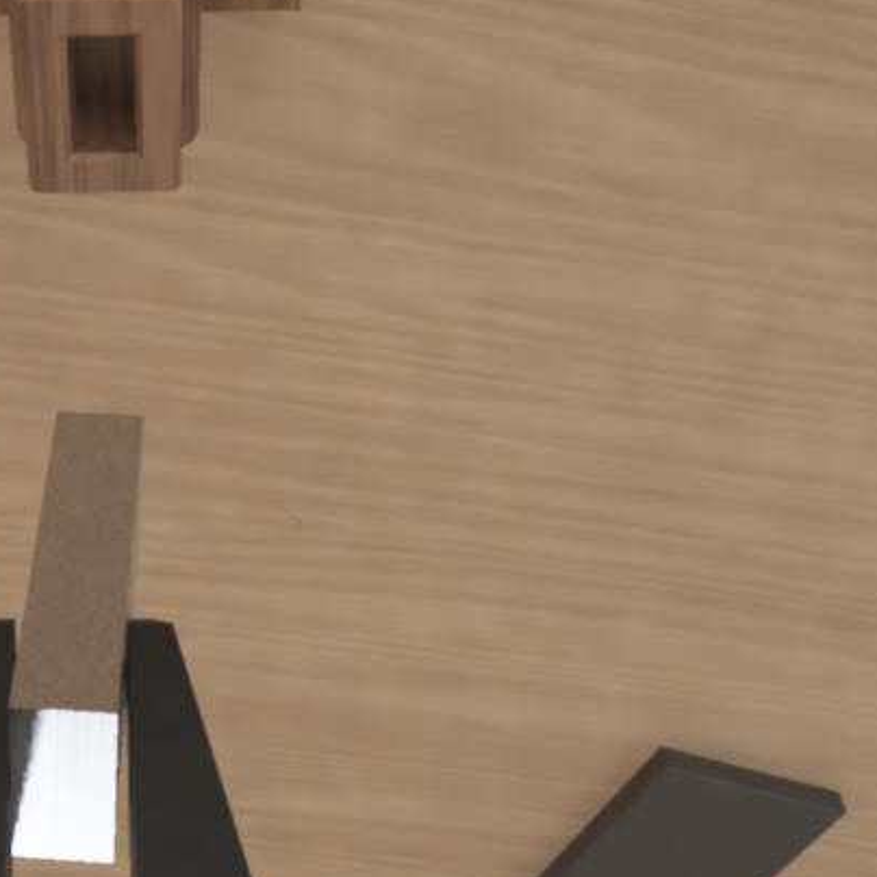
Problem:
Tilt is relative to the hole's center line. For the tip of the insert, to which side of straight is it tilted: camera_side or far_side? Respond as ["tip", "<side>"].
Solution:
["tip", "far_side"]
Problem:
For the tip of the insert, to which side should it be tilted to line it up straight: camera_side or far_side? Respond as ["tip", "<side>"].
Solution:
["tip", "camera_side"]
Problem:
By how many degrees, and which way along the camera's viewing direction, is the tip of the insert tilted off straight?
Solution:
6° away from the camera
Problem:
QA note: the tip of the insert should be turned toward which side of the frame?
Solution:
Left
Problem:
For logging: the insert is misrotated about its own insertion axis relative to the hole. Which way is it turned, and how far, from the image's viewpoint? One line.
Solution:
clockwise 2 degrees
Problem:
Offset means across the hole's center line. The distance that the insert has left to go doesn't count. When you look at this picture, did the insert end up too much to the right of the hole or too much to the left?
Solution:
right
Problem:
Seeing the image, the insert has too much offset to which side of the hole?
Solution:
The right
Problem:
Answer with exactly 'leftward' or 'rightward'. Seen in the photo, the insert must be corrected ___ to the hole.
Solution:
leftward
